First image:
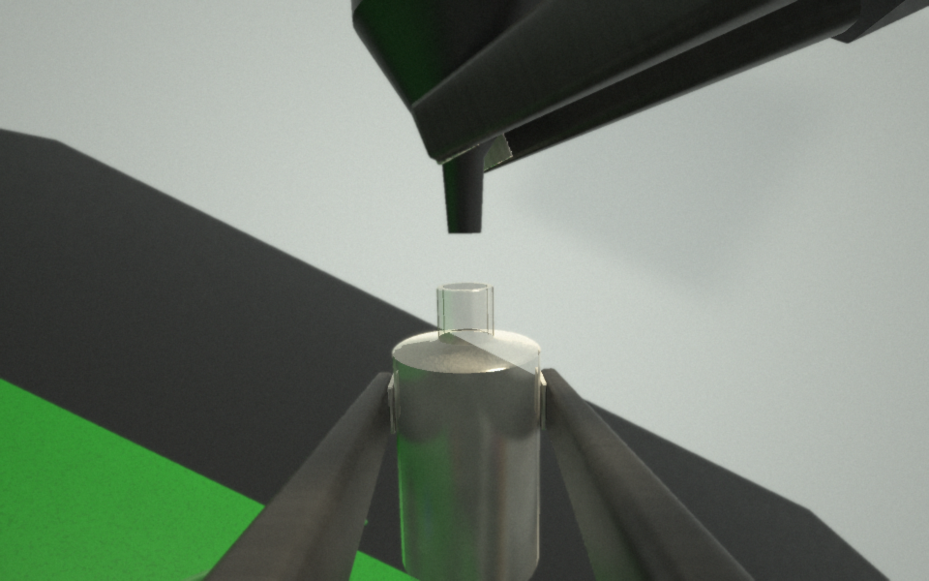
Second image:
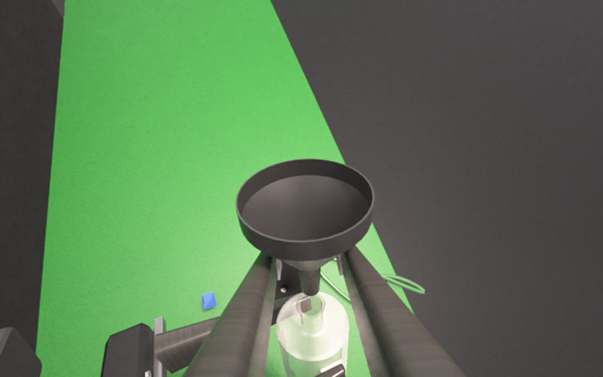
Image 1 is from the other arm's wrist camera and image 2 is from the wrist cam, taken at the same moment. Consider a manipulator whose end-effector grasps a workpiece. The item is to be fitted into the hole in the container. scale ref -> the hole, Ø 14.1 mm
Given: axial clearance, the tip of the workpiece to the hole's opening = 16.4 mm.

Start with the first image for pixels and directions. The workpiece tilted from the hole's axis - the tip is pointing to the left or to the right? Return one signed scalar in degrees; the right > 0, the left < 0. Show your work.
Tip at (464, 233)
50 mm back along its center line: (460, 60)
If it were straight, that would be at (461, 59)
The difference has a component of 0.9 px to the left
At about 3.44 px/mm, that's 0.9 / 3.44 = 0.3 mm
Its back end leans asin(0.3 / 50) = 0° that way
So: 0
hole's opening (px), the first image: (465, 286)
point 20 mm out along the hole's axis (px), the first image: (463, 221)
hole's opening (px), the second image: (310, 304)
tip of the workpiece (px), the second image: (310, 288)
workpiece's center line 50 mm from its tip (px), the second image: (306, 223)
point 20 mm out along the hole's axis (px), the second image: (309, 284)
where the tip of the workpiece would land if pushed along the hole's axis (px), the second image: (311, 304)
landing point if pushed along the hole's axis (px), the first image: (465, 285)
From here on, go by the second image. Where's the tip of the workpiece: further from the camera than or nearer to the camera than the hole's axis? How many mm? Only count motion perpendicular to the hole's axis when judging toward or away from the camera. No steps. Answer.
0.0 mm
